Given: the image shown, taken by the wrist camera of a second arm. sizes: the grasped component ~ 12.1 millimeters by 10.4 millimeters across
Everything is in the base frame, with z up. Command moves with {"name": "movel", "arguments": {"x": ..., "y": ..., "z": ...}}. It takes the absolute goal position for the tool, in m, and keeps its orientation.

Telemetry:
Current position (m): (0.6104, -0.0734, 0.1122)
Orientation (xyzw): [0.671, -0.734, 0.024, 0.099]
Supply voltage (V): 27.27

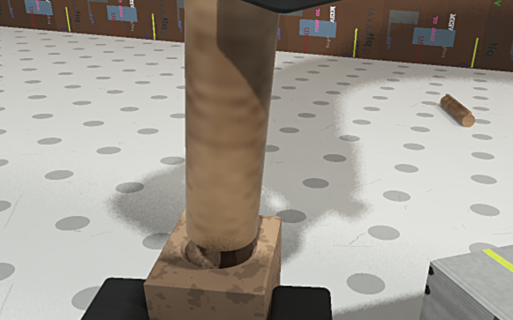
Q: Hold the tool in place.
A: {"name": "movel", "arguments": {"x": 0.6104, "y": -0.0734, "z": 0.1122}}
